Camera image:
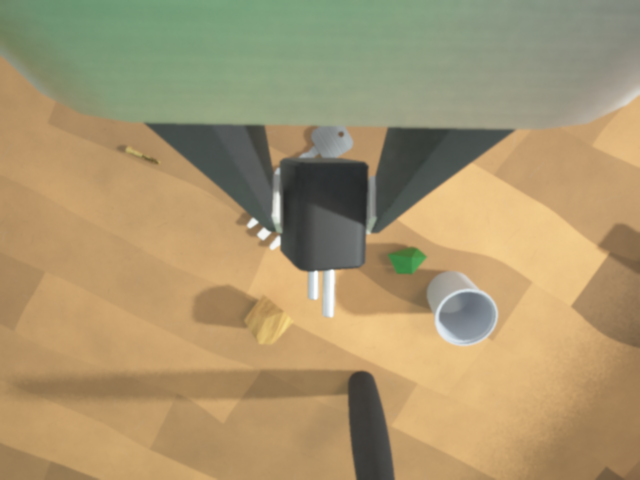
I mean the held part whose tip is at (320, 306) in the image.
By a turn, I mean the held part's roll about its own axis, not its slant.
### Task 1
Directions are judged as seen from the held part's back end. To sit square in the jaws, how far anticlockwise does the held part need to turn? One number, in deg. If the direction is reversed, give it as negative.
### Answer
-18
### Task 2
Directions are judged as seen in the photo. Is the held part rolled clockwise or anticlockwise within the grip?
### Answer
Anticlockwise
